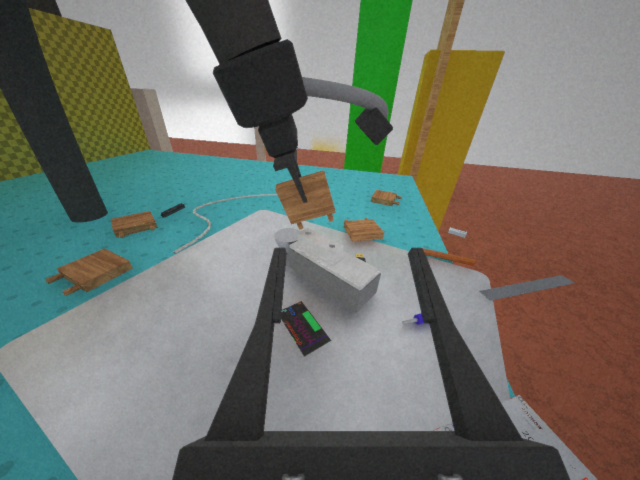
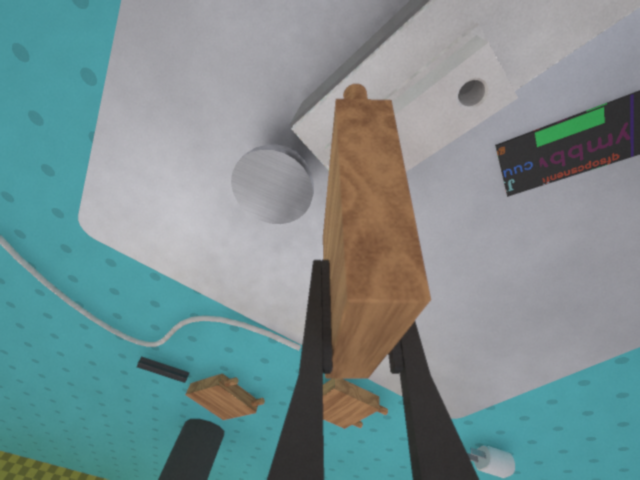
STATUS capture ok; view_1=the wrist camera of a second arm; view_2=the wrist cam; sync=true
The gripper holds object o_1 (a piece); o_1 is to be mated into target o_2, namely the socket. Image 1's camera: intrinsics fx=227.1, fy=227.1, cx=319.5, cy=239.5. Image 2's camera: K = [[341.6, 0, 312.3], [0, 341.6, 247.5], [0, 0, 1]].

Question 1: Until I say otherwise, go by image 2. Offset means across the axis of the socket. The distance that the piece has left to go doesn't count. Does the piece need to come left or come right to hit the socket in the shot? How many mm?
Right, 22.1 mm

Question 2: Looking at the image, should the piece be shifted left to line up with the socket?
No

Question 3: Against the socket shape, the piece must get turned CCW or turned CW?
CW

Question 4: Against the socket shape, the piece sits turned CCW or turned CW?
CCW

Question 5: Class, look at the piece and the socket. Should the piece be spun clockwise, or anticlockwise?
clockwise

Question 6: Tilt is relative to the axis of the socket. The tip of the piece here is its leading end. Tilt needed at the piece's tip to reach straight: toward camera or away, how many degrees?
Away, 20°

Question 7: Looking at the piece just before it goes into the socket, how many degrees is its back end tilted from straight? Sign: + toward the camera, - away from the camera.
-20°

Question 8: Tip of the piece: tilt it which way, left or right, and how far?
5° to the right

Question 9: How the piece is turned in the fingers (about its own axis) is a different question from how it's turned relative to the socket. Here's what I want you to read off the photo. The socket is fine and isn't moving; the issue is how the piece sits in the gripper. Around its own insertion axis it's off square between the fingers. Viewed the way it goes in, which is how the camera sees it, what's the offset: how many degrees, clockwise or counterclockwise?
2 degrees clockwise
